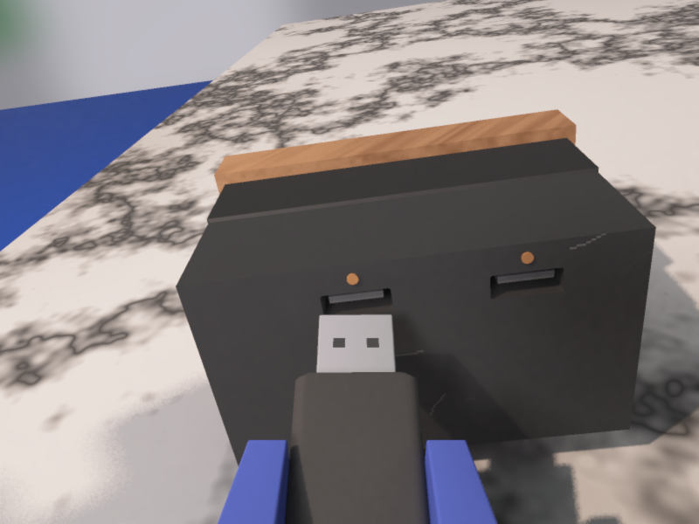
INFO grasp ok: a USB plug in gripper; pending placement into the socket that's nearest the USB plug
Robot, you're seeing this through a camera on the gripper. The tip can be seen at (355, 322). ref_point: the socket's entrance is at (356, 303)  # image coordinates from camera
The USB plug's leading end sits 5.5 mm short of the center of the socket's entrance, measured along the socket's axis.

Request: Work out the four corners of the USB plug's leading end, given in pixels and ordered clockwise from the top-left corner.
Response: (319, 314), (392, 313), (391, 329), (320, 330)
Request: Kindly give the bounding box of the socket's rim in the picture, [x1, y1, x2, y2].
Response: [319, 287, 393, 319]
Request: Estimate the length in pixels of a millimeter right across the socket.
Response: 5.7
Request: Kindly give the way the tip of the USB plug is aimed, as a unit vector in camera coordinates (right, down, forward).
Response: [0.00, -0.73, 0.68]
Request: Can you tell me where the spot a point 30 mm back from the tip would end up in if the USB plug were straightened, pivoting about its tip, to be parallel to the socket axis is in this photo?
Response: (356, 466)
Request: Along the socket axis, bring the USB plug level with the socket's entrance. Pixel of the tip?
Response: (355, 303)
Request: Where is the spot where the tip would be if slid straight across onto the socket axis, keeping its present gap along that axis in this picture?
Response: (356, 322)
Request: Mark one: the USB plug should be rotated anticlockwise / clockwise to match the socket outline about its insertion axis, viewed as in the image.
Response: anticlockwise
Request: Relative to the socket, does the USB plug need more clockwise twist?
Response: No.
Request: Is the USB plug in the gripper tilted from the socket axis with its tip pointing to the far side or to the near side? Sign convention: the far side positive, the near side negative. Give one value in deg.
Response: -18
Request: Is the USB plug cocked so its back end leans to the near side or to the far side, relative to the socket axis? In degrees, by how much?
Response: far side, 18°
